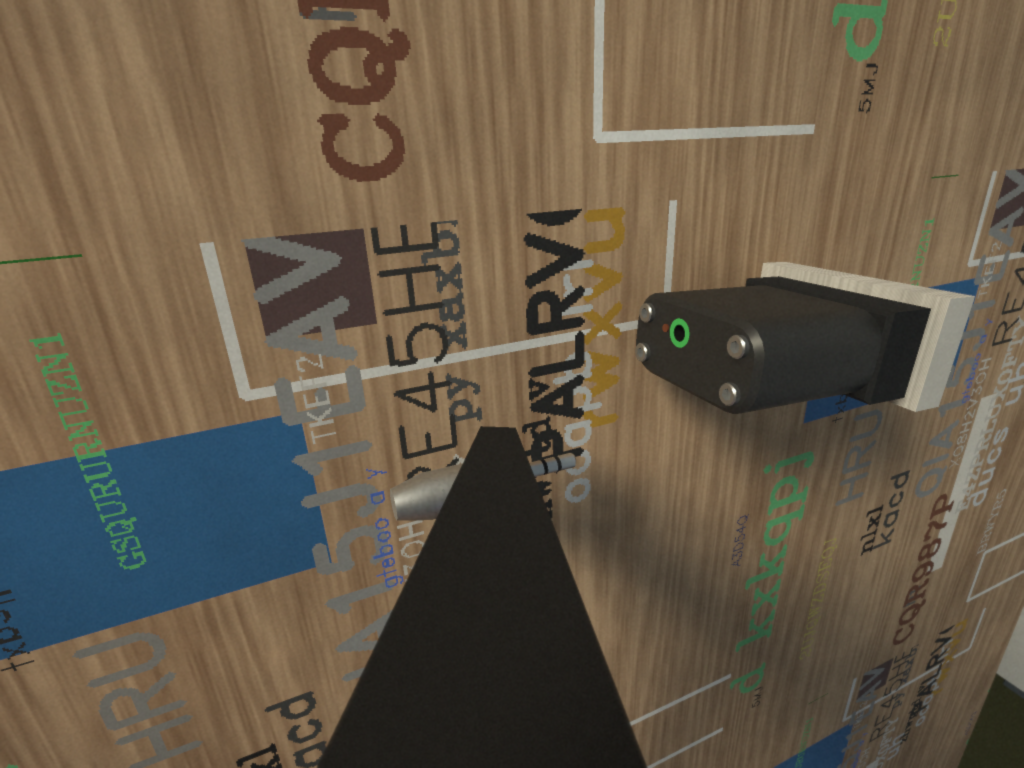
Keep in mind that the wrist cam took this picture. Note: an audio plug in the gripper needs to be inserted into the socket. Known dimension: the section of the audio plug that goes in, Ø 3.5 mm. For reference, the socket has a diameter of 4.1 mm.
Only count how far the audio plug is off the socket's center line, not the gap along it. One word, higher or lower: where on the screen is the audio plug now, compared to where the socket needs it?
lower
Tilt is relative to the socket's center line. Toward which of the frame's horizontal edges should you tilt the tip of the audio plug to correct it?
Toward the bottom edge
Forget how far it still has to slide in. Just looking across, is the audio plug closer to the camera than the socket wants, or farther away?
farther away
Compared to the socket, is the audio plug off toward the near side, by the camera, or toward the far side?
Toward the far side, 12.9 mm.
